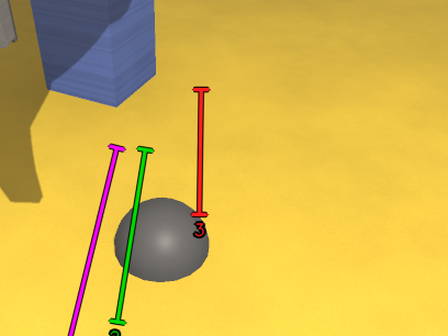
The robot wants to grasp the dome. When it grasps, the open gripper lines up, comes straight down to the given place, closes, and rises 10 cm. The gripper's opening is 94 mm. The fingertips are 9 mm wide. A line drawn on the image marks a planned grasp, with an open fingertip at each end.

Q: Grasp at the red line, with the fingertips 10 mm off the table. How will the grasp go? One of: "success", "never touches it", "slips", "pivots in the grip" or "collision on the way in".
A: collision on the way in
